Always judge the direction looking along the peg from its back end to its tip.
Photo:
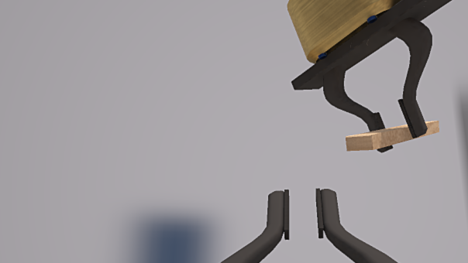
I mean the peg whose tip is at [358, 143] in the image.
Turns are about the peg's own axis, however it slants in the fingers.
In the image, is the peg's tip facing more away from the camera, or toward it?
toward
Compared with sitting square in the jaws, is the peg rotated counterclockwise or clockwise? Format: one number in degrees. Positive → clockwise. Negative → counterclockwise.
-19
